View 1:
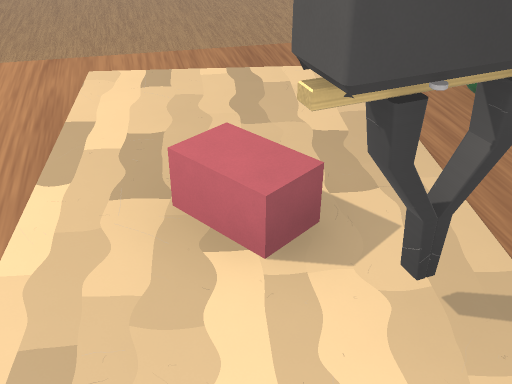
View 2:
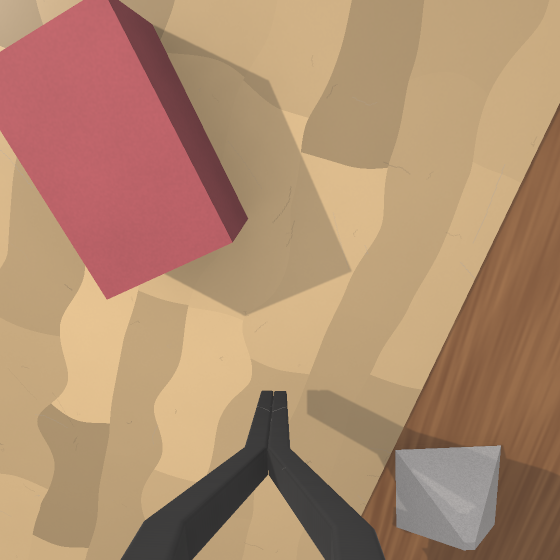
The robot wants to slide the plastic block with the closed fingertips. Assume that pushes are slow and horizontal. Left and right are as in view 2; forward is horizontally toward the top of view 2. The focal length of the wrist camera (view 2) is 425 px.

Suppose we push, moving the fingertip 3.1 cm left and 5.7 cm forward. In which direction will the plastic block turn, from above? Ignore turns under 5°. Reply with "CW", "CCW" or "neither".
neither

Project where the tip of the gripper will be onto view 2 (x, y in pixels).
(167, 233)

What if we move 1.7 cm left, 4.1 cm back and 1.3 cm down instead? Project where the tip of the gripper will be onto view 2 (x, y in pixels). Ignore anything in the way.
(232, 471)

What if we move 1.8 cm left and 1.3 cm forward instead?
(216, 368)
